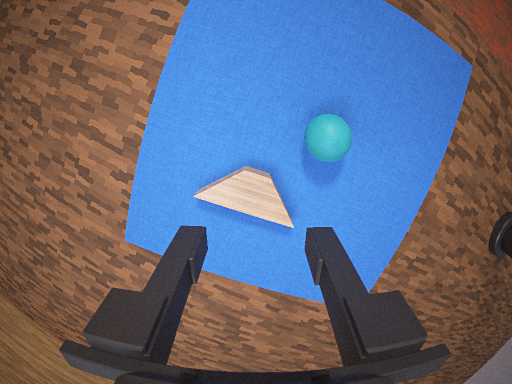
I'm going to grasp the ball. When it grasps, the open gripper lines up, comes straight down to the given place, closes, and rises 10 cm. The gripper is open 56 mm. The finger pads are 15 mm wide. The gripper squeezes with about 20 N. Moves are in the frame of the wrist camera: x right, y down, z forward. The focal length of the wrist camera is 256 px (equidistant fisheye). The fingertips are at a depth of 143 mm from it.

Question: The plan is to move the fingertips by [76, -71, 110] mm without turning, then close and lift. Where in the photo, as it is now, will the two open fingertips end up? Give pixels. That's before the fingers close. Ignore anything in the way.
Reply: [303, 147] and [354, 149]

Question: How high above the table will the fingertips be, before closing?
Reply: 30 mm

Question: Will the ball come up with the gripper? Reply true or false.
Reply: true

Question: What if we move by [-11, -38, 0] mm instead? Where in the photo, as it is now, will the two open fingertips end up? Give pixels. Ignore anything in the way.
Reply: [187, 171] and [285, 171]

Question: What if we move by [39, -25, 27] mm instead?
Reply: [272, 193] and [352, 194]

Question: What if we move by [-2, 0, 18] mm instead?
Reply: [209, 232] and [297, 233]

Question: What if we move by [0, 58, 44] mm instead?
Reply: [220, 299] and [291, 300]
